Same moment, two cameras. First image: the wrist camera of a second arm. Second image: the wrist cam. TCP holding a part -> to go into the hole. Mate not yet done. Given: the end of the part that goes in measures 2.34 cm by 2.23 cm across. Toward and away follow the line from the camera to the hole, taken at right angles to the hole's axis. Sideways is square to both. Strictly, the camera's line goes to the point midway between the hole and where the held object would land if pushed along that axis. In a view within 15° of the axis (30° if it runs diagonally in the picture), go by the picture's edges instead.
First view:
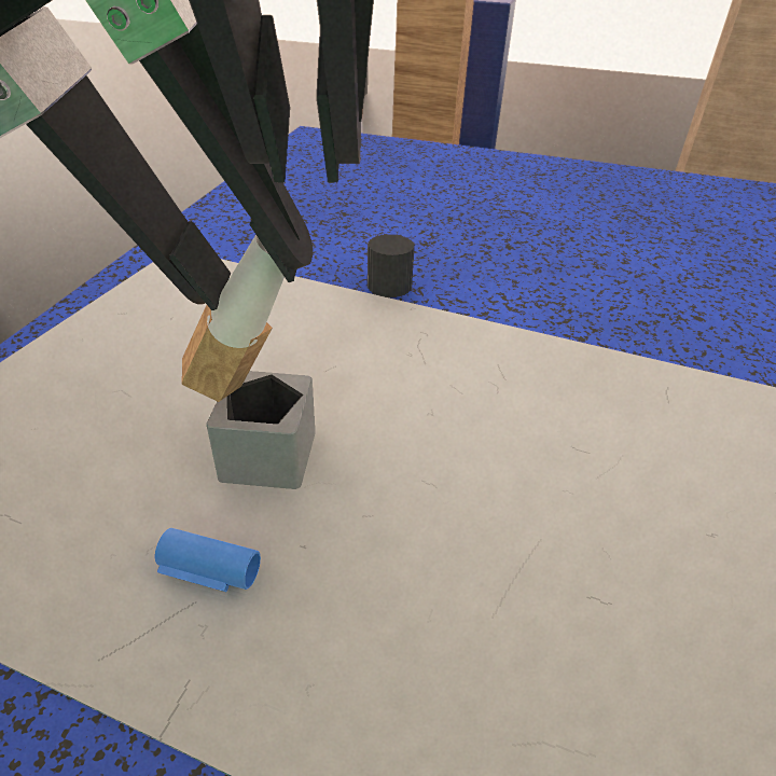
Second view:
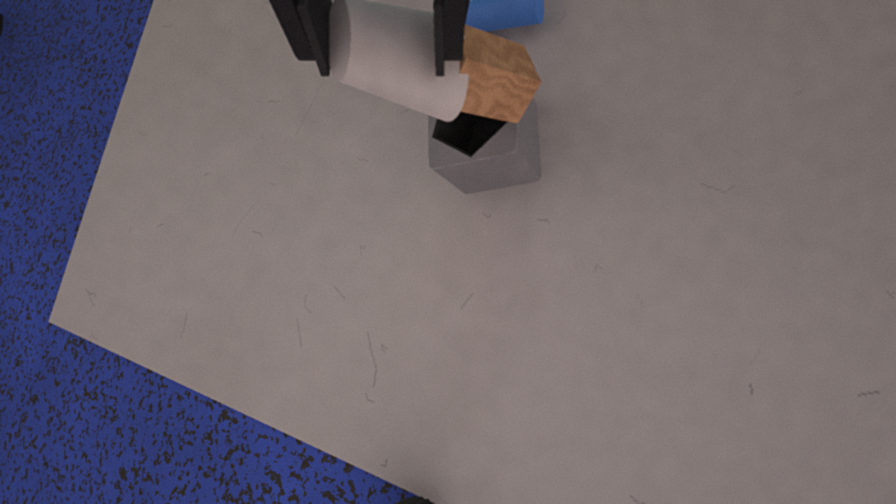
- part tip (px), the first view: (208, 379)
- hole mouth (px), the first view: (261, 399)
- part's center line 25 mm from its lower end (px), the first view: (234, 326)
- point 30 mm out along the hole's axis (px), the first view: (253, 332)
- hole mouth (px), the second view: (469, 115)
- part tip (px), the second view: (514, 86)
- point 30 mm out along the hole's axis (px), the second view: (429, 70)
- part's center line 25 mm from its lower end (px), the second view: (451, 69)
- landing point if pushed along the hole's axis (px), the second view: (522, 99)
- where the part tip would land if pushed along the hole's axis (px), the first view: (211, 397)

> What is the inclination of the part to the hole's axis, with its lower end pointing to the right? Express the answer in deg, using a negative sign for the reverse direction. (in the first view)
-28.7

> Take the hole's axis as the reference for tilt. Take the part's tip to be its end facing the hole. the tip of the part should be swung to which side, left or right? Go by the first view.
right

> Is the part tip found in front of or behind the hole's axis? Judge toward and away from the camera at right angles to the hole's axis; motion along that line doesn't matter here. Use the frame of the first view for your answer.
behind

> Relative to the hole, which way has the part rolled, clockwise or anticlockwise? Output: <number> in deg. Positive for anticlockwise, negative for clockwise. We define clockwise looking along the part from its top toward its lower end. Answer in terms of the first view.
0.7

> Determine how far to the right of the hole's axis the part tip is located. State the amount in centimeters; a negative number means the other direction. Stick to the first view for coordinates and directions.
-1.78
